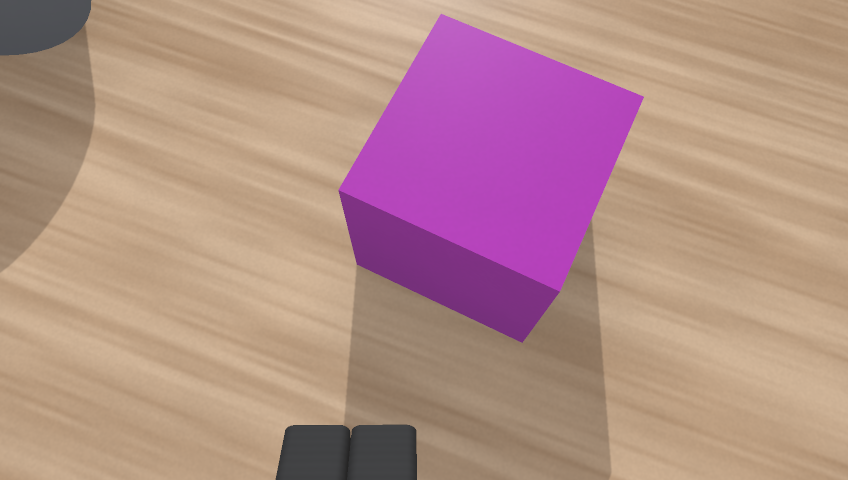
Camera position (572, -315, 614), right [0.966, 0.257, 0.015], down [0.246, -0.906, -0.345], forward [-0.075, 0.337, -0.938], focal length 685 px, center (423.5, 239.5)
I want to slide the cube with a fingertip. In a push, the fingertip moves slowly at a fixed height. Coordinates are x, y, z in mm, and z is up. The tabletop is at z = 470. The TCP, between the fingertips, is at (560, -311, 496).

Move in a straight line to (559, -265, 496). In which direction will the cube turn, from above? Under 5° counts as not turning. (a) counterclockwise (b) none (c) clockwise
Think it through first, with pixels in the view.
The push goes from (352, 446) to (418, 197).
In the view, it goes mostly up.
The center of mass is at (484, 189). Projected to the push's height, it's at (487, 176).
The push's line passes left of the center of mass.
Pushing up, left of the center of mass, turns it clockwise.
Answer: c

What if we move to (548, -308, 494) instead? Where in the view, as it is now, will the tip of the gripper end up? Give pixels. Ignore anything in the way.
(290, 411)
